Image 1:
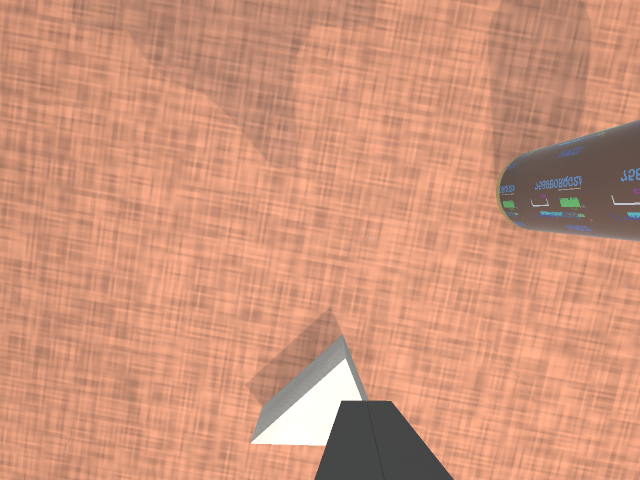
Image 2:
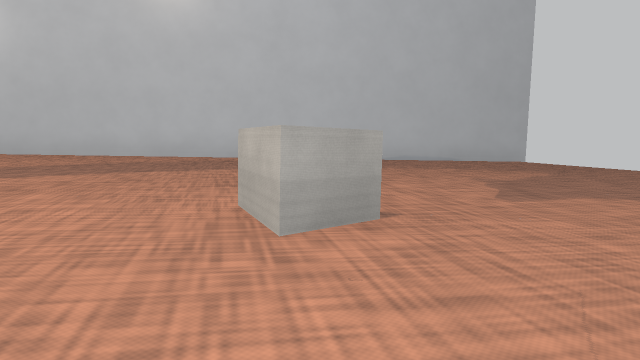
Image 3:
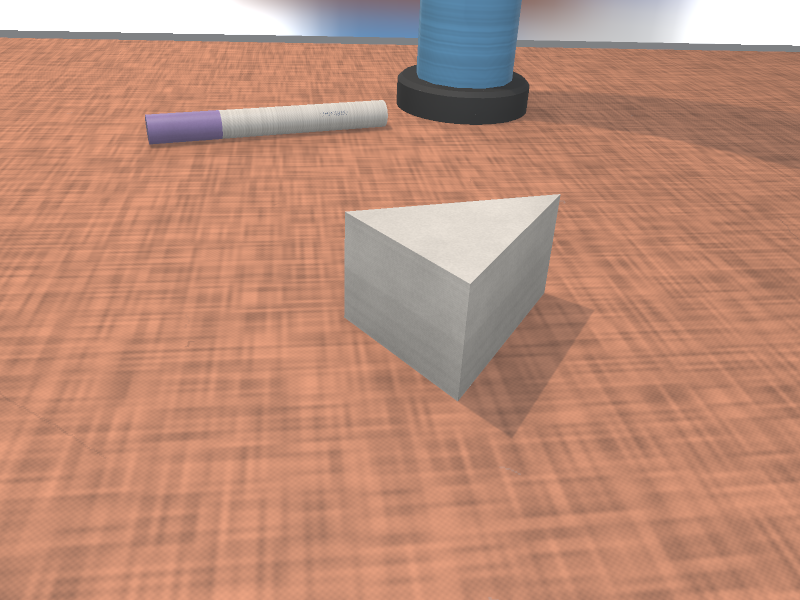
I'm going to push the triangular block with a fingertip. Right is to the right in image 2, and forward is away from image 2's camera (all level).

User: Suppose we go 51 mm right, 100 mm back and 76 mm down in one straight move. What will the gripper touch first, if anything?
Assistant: Nothing
